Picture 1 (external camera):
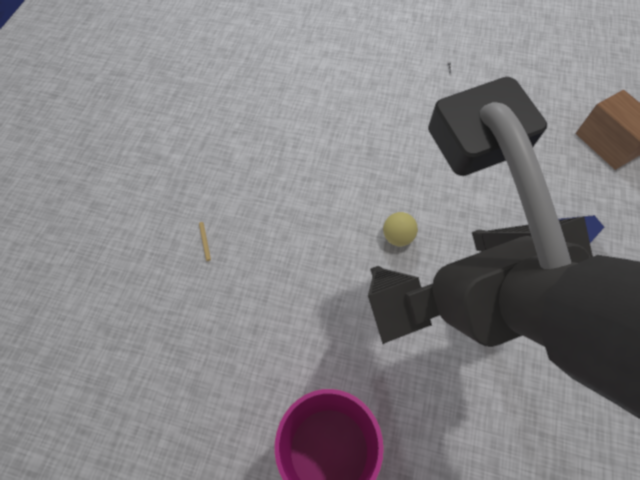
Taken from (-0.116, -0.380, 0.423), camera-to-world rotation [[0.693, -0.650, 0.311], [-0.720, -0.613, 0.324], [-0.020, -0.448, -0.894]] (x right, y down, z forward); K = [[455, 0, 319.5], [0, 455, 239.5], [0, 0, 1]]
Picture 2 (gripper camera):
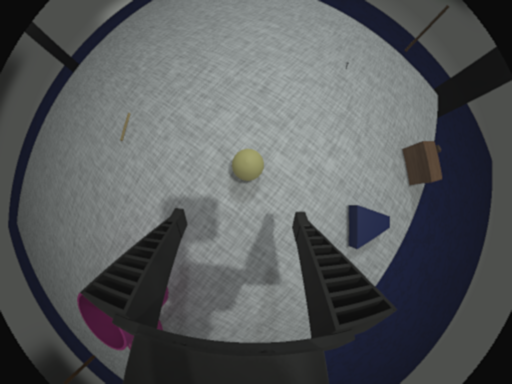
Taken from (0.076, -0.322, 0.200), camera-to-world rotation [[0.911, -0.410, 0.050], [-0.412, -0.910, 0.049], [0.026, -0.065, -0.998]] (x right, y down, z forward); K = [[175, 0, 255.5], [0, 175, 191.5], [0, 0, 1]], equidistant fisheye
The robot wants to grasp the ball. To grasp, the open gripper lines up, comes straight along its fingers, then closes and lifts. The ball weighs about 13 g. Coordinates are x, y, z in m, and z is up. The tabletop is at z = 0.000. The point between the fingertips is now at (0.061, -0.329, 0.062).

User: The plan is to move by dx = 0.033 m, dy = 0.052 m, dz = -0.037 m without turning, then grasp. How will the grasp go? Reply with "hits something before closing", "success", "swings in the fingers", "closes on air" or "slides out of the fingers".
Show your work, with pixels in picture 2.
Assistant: Open fingertips: (208, 156) and (292, 158)
Their height above the table: 0.025 m
Way in: clear.
The fingers overlap it by 0.015 m from their tips.
Width at the pads: 0.032 m
Once gripped, the pads press on it about 10° from head-on.
Weight: about 13 g
Center of mass: (247, 164)
The pads can hold that.
Answer: success
